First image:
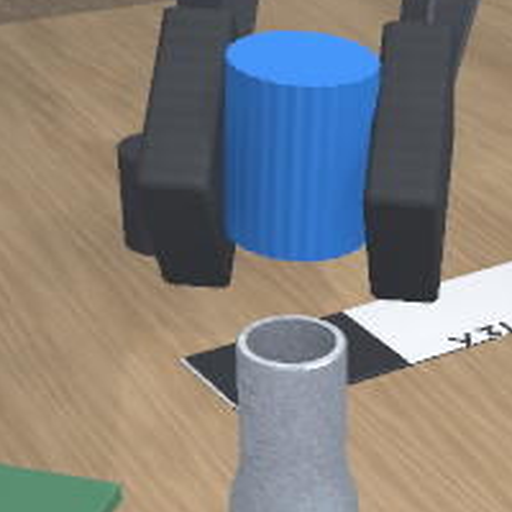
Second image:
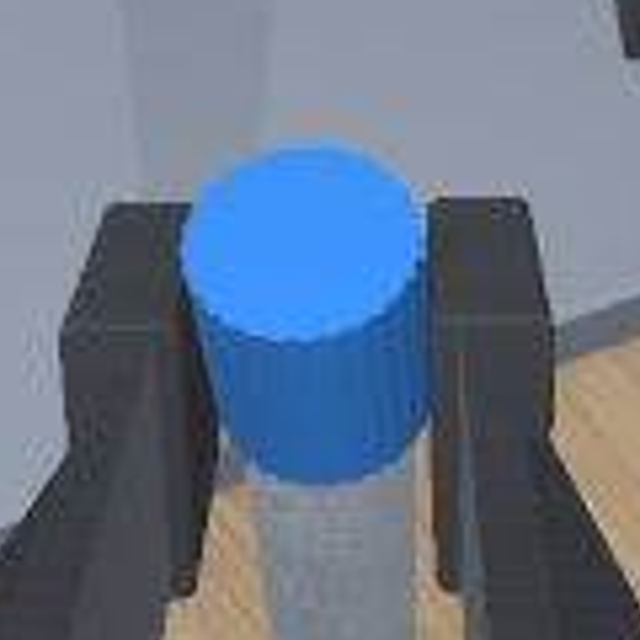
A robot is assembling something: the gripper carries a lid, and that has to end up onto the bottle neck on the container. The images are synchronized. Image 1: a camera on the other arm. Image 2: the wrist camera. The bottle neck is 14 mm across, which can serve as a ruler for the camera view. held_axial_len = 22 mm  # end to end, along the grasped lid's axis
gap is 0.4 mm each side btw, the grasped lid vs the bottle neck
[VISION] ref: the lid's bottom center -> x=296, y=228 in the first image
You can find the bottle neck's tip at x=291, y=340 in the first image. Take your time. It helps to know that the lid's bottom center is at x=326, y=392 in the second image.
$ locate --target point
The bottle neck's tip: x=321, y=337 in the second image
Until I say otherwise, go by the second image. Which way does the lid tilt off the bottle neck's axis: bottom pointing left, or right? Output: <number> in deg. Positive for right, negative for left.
3
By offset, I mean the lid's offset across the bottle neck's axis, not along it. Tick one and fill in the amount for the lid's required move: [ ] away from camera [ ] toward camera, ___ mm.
Away from camera, 12.0 mm
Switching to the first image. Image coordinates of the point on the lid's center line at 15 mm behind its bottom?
x=301, y=115
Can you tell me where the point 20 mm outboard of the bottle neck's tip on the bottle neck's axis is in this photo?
x=289, y=191
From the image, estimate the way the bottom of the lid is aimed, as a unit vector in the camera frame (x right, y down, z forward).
[-0.09, 0.79, 0.61]
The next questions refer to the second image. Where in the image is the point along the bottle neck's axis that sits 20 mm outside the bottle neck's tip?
x=311, y=207
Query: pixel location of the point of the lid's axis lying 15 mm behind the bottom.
x=310, y=293
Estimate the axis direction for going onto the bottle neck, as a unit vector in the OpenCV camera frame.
[-0.01, 0.57, 0.82]
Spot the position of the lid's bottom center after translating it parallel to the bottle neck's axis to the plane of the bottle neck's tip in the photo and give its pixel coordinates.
x=330, y=448
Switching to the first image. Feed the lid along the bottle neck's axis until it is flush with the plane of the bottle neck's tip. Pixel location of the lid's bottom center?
x=297, y=295
